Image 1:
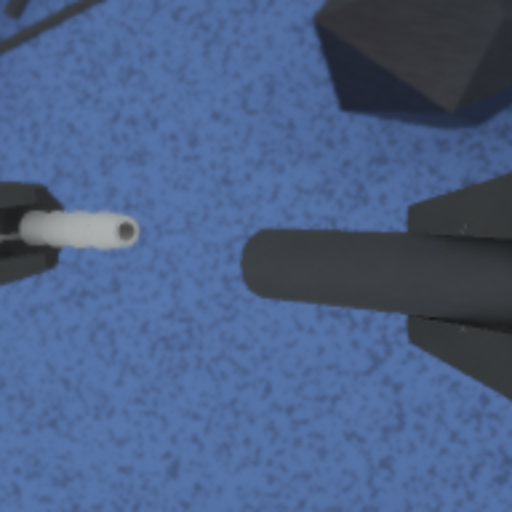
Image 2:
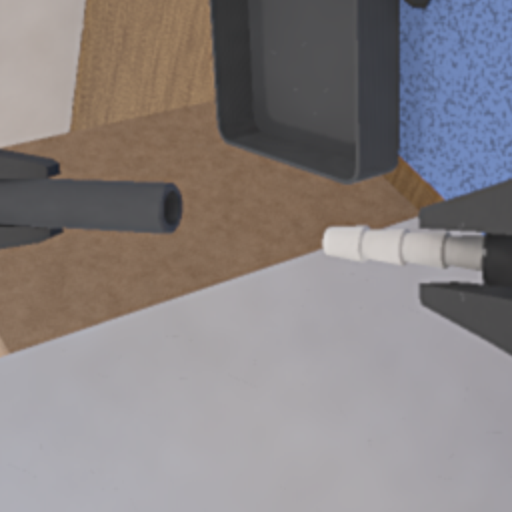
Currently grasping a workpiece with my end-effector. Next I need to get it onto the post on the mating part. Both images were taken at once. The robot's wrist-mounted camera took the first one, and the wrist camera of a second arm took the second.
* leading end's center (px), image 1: [268, 263]
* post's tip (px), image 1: [126, 231]
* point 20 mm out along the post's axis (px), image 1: [235, 235]
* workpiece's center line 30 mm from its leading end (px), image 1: [480, 278]
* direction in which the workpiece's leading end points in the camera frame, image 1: [-0.51, -0.01, 0.86]
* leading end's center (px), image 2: [172, 208]
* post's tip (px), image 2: [328, 241]
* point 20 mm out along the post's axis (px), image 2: [195, 230]
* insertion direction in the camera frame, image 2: [0.86, 0.06, -0.51]
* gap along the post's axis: 0.024 m
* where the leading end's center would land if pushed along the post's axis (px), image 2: [331, 218]
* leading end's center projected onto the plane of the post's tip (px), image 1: [132, 254]

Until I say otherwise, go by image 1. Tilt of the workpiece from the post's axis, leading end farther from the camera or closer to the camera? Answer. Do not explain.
farther

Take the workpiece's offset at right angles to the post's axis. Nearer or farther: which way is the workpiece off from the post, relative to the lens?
Farther

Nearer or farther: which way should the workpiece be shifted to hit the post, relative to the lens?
Nearer

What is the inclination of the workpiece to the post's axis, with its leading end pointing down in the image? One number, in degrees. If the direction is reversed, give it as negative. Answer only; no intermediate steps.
0

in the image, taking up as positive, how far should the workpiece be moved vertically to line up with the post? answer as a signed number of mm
+3 mm

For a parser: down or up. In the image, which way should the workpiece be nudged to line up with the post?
up
